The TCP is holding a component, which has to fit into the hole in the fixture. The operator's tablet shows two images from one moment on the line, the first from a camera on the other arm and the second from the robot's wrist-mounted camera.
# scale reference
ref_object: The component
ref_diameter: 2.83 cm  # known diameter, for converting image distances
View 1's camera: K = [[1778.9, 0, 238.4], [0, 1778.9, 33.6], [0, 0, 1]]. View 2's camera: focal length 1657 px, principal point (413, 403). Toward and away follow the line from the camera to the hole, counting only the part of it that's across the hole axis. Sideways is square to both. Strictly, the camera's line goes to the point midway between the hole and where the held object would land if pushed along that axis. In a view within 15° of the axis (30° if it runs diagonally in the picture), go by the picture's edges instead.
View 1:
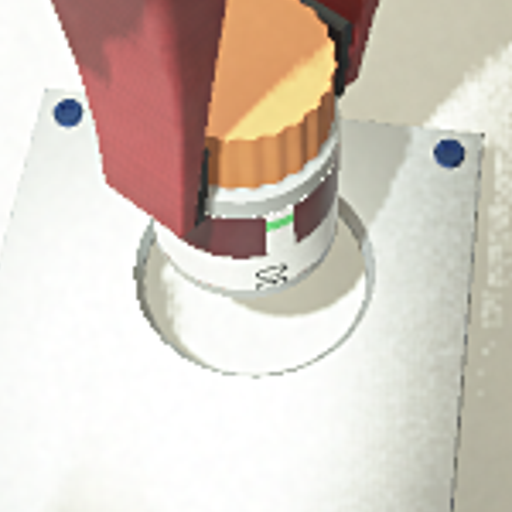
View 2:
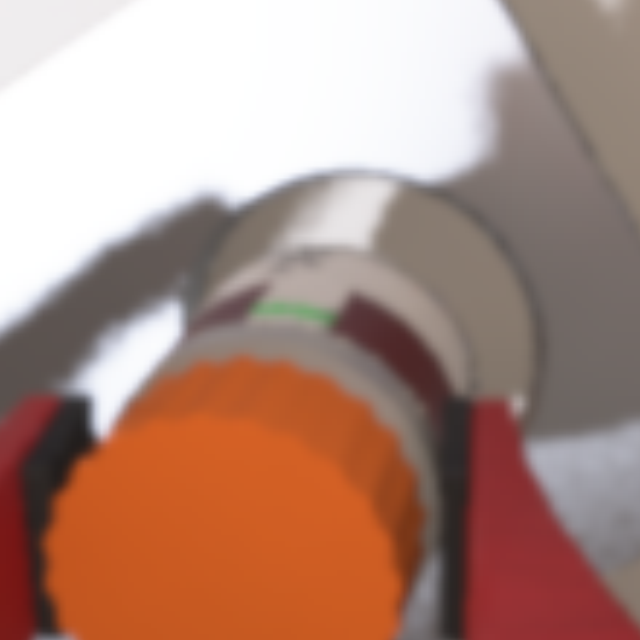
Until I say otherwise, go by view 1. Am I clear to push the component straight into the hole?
Yes. It's lined up and straight, so guide it straight in.
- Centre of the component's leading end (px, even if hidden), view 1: (246, 224)
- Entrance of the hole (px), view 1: (254, 268)
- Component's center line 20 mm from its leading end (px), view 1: (242, 152)
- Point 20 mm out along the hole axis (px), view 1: (250, 201)
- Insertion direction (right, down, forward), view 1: [0.03, 0.61, 0.79]
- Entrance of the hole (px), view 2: (359, 349)
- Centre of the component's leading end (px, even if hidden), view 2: (336, 378)
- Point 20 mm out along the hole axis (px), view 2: (320, 421)
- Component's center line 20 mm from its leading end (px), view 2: (290, 460)
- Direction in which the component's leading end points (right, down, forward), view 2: [0.16, -0.36, 0.92]
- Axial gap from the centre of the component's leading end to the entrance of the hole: 12 mm
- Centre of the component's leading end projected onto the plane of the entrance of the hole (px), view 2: (359, 338)
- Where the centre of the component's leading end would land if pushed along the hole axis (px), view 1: (248, 263)
